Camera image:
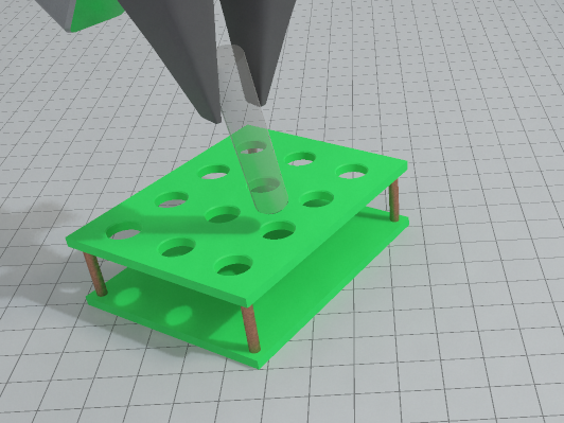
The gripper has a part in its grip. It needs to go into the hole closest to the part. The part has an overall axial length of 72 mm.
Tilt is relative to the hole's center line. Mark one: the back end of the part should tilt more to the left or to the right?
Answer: right

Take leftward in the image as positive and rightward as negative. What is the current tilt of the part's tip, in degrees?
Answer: -8°

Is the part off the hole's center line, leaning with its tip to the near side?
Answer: No
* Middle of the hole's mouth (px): [277, 229]
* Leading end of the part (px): [272, 203]
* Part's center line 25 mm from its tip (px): [257, 158]
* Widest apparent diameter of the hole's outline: 35 px
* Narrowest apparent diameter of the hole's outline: 18 px
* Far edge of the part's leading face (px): [270, 193]
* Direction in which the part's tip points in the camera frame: [0.12, 0.59, 0.79]

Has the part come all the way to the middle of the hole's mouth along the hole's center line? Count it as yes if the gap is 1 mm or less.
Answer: No
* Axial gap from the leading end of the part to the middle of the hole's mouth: 12.7 mm
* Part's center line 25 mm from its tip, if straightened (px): [264, 149]
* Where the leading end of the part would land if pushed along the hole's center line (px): [275, 228]
